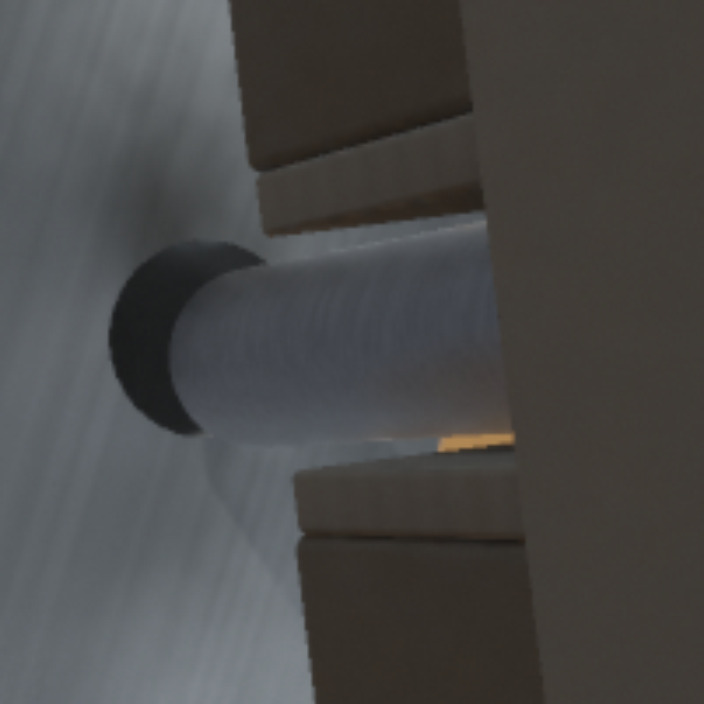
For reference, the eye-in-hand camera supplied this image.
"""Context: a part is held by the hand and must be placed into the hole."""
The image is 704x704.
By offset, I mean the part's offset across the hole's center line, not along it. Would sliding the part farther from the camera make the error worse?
Yes
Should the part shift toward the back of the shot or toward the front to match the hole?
Toward the front
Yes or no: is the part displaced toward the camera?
No
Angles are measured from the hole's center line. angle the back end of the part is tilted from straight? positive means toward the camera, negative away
-3°
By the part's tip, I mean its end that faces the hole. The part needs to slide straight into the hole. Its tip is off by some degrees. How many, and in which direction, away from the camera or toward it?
3 degrees, toward the camera.
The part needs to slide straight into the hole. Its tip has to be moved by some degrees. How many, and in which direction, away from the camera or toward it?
3 degrees, away from the camera.
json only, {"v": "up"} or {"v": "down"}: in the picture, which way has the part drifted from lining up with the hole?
{"v": "down"}
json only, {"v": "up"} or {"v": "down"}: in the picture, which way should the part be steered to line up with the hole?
{"v": "up"}
